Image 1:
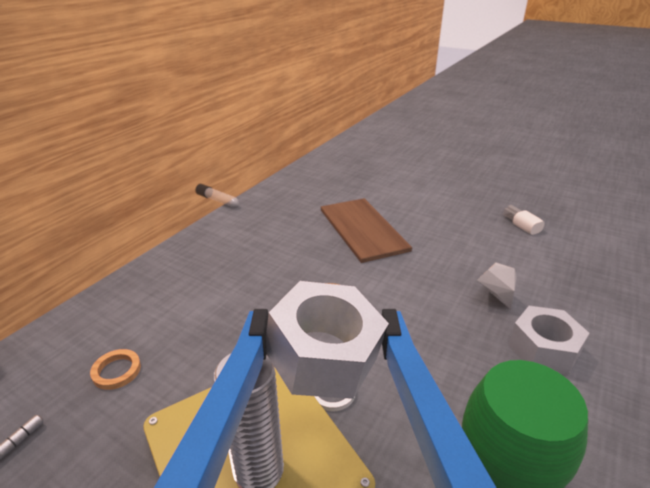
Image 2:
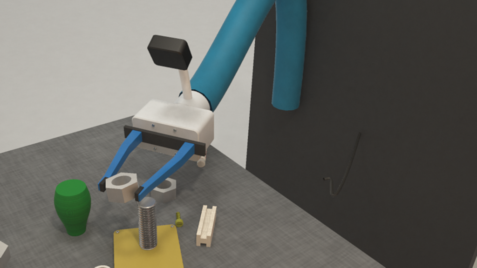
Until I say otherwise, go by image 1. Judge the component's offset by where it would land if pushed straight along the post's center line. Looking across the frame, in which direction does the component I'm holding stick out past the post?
To the right.

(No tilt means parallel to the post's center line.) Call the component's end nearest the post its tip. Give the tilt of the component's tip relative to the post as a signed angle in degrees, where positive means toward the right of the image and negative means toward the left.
-9°

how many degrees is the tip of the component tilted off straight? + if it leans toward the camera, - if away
-3°

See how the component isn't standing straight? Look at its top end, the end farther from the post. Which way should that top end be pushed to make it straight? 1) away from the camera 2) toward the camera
1

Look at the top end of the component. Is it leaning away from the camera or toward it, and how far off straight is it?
Toward the camera, 3 degrees
